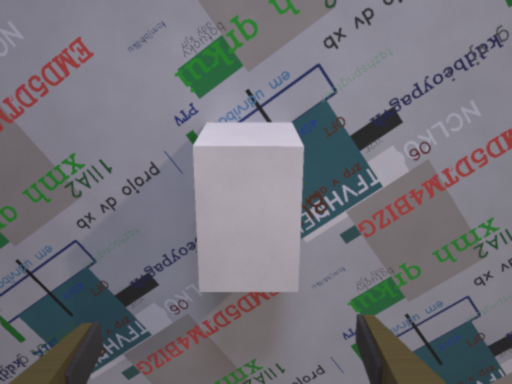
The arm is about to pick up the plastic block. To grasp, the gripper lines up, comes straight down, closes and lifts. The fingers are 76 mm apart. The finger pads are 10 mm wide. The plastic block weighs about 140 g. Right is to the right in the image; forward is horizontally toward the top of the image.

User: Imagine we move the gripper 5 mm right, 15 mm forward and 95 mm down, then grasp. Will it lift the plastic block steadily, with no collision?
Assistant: Yes
